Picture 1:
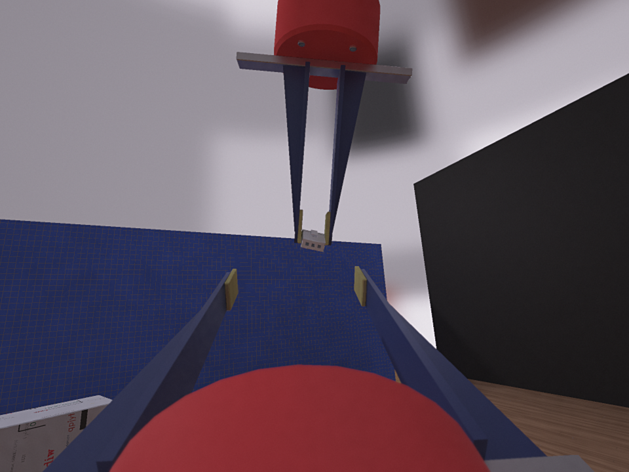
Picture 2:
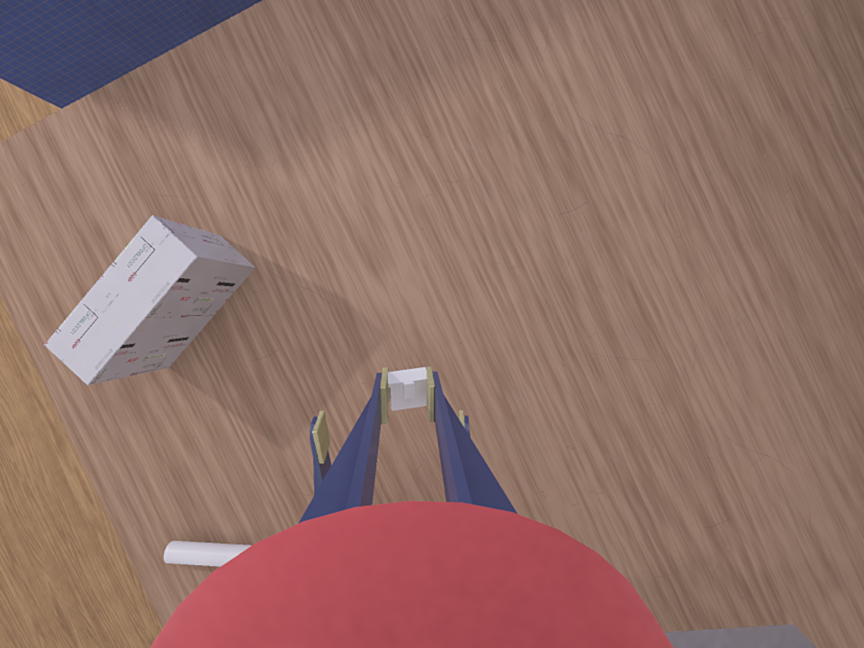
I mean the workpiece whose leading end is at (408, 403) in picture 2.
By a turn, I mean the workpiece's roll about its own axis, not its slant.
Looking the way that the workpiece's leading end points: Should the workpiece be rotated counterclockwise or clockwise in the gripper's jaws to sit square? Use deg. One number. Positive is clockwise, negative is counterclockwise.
9
